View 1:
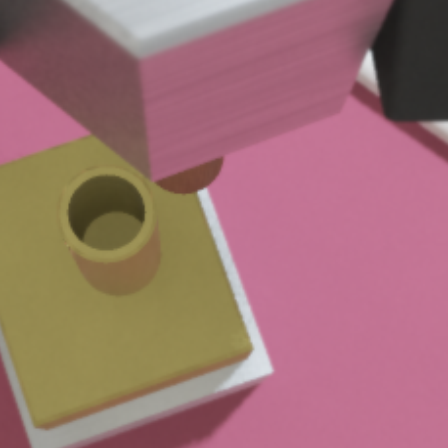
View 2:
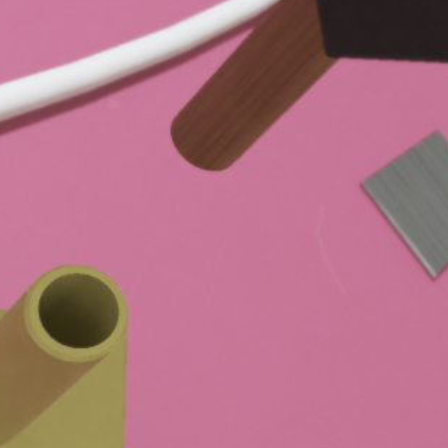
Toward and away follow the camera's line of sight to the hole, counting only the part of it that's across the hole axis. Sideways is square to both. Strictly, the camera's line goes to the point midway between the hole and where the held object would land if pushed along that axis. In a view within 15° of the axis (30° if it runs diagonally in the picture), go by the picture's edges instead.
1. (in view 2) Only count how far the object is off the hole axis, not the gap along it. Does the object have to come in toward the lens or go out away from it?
in
